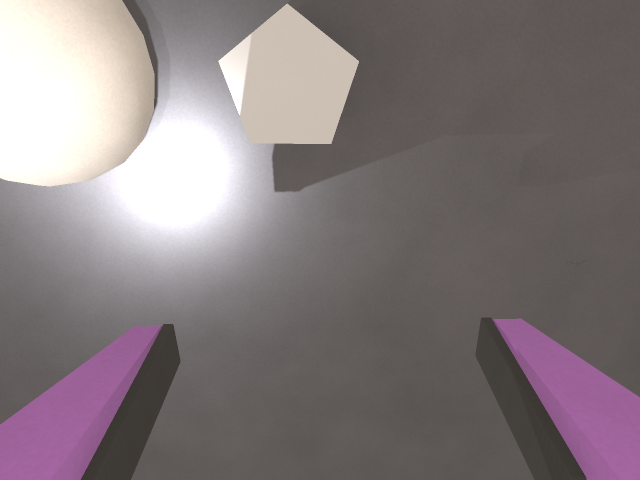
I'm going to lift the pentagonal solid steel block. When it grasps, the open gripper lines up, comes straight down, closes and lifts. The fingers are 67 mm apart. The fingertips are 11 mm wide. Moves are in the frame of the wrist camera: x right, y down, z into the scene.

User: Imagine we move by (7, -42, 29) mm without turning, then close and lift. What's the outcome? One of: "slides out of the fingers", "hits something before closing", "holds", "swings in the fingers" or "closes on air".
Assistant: closes on air
